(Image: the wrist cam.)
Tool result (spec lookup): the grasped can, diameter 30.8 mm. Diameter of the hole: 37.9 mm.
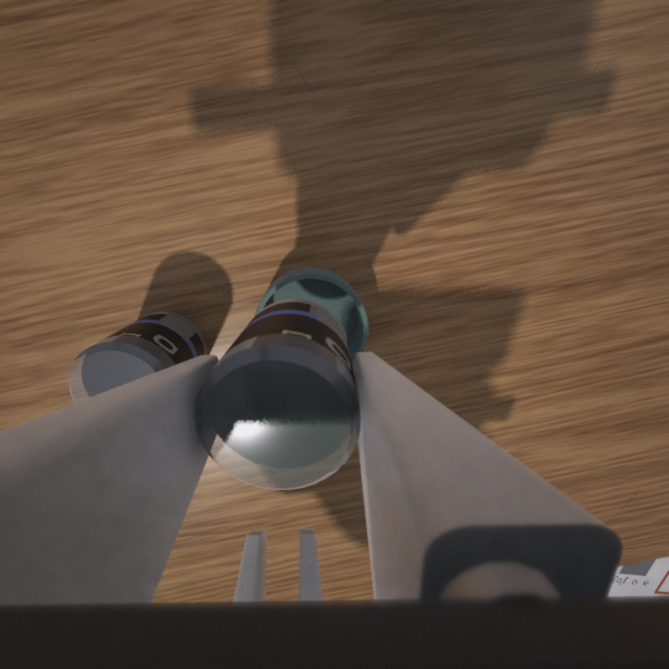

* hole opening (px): (311, 331)
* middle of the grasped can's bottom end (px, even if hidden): (296, 348)
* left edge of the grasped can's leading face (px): (251, 347)
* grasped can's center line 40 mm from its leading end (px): (278, 422)
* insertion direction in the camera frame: [-0.06, -0.32, 0.95]
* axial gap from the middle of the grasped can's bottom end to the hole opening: 23.6 mm
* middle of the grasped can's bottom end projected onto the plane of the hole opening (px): (298, 326)
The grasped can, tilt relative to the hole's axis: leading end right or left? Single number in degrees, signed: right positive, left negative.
+3
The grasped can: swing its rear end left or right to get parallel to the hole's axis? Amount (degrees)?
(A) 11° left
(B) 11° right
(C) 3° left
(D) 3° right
D
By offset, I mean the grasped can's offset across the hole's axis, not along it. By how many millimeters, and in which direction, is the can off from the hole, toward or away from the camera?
1.6 mm toward the camera
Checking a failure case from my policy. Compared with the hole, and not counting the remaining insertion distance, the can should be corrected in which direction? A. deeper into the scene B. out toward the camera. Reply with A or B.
A
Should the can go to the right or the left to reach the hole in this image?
The right
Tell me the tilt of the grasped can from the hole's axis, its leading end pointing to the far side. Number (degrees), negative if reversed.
-1
